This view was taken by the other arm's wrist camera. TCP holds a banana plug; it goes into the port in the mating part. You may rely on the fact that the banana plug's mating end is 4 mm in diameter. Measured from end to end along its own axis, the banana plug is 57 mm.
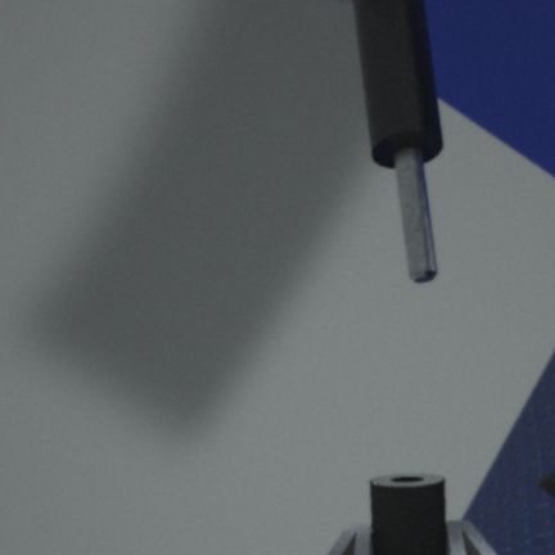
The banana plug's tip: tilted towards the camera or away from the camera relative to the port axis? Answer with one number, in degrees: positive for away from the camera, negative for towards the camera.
-9
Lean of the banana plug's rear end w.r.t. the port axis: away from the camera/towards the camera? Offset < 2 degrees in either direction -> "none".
away
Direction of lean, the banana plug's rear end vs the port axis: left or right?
left
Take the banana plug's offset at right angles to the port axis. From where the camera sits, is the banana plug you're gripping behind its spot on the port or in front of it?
Behind
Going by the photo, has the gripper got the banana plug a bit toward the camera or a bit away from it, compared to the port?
A bit away from the camera, 1.9 mm.
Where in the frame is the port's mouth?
(407, 479)
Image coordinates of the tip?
(424, 279)
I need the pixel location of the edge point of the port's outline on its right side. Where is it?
(424, 479)
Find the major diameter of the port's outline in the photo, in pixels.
33 px
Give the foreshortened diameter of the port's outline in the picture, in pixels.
6 px
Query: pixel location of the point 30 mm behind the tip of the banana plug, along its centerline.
(396, 65)
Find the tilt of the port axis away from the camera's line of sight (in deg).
80 degrees
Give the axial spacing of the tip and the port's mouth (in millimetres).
27.5 mm
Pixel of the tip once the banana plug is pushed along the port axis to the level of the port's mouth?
(429, 476)
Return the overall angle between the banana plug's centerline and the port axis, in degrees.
10 degrees
